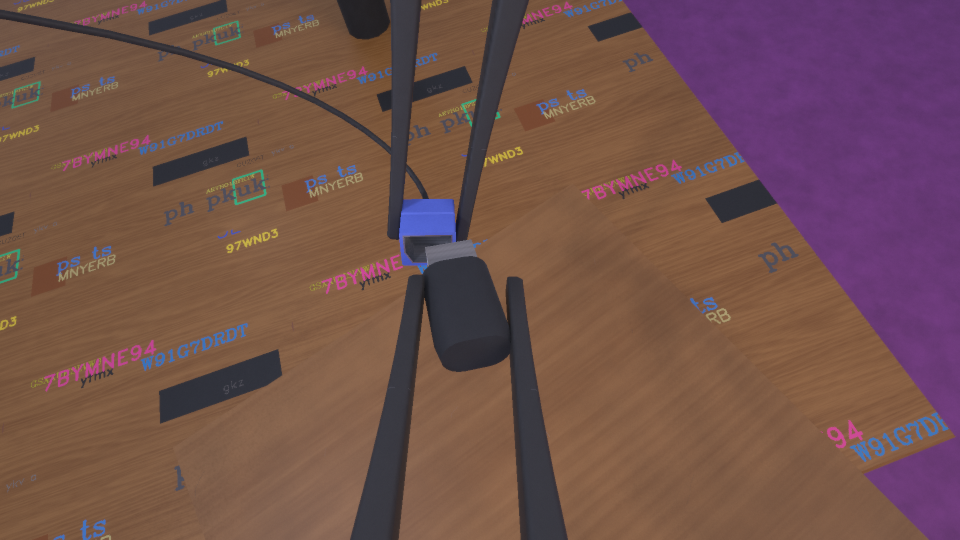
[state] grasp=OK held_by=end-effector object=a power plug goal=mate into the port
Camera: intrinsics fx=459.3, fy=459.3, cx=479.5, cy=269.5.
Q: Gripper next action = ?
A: Swing the power plug's back end 8° to the left and 2° further from the camera, pivoting on its tip. Turn it 4° clockwise, as seen from its back end. Move the power plug 8.1 mm to the left and 4.8 mm further from the camera. Then guide it straight in.
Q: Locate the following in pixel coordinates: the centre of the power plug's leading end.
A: [449, 255]
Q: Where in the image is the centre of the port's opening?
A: [428, 249]
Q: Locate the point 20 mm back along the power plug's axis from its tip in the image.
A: [459, 292]
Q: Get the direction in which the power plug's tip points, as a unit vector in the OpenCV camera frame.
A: [-0.22, -0.64, 0.73]
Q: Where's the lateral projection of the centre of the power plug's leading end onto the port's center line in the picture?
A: [428, 265]
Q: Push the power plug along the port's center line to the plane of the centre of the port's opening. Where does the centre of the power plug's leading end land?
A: [448, 239]
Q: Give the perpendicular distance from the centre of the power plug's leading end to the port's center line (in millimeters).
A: 9.4
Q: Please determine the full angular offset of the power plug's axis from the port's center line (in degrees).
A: 9
